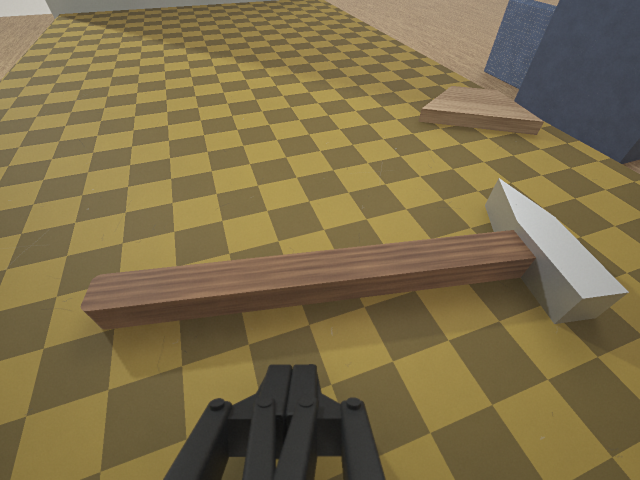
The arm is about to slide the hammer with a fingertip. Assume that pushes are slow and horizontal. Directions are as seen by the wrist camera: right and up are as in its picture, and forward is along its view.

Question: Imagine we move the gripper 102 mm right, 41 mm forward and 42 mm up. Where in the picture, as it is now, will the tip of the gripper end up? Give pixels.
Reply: (488, 269)

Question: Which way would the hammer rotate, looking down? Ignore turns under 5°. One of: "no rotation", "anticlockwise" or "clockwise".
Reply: clockwise
